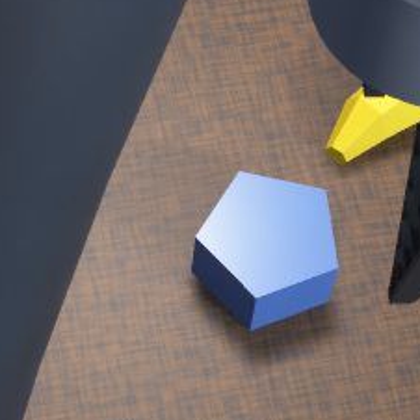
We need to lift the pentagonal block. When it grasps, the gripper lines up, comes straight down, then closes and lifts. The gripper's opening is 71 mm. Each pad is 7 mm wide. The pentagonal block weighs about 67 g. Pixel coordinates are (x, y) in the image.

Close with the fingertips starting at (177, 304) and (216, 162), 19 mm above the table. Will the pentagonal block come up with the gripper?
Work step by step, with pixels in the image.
Way in: clear.
The fingers overlap it by 13 mm from their tips.
They meet a corner or a slope.
That's too steep for friction to hold.
Answer: No.
